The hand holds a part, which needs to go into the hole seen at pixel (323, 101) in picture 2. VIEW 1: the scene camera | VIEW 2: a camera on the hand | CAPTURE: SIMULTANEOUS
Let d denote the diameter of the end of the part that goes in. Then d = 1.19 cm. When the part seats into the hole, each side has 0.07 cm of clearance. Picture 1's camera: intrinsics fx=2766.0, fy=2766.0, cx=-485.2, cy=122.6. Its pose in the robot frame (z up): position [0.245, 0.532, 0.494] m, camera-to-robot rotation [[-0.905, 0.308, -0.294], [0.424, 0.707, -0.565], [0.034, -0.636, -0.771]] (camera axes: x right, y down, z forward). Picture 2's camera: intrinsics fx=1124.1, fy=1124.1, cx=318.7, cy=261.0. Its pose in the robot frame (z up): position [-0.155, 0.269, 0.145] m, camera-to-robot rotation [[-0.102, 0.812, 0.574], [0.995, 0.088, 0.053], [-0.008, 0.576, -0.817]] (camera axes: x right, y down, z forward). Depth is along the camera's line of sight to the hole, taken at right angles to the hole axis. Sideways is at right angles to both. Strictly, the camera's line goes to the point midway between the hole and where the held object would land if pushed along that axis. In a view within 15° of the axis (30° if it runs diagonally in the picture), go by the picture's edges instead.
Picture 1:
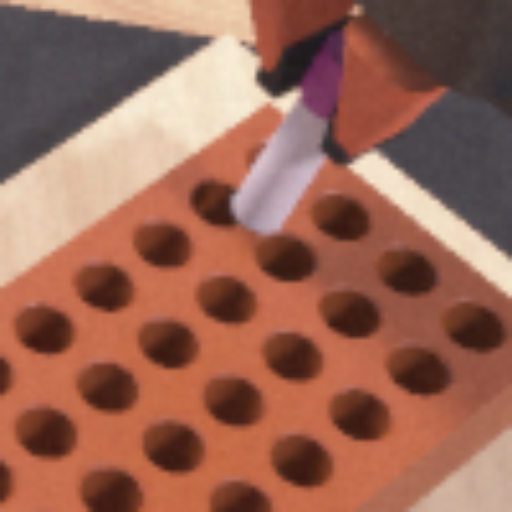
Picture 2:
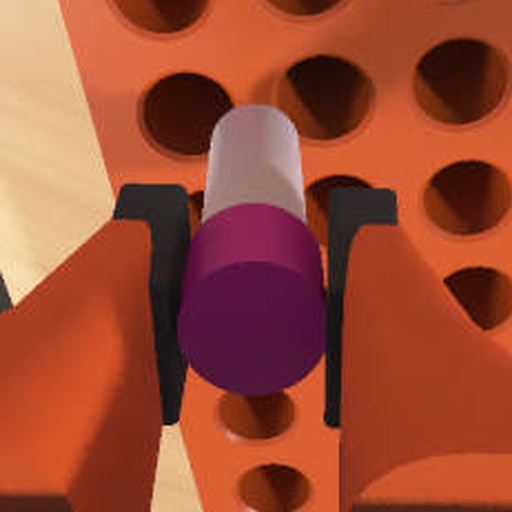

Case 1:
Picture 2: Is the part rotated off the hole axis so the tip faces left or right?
left
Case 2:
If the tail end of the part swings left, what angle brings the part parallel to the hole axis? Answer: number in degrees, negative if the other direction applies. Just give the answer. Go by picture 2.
3
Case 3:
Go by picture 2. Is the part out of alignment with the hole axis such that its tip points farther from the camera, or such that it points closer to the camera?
farther
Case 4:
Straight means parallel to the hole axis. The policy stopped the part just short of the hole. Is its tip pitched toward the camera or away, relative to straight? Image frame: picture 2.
Its tip is pitched away from the camera.
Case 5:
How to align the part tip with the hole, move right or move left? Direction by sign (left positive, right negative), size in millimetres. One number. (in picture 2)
-9.0
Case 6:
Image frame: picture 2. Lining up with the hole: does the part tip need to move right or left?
right
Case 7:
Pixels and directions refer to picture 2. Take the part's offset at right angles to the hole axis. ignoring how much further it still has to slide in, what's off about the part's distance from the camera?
it's too far
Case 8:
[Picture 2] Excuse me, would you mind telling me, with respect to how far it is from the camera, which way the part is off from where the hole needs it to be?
Too far from the camera
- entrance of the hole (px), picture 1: (285, 256)
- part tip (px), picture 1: (255, 214)
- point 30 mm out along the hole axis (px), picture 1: (320, 172)
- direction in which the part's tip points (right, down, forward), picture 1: [-0.21, 0.65, 0.73]
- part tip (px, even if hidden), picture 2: (255, 143)
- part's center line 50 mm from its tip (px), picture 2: (253, 315)
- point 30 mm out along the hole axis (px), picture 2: (321, 219)
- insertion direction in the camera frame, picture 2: [0.01, -0.58, 0.82]
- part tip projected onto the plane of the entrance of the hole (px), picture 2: (257, 119)
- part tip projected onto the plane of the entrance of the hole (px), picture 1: (248, 232)
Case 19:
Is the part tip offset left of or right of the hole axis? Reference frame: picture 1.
left
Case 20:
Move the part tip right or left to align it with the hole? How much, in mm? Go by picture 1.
right, 9.3 mm
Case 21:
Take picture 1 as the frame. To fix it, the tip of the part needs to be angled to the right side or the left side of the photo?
It needs to be angled to the right side.
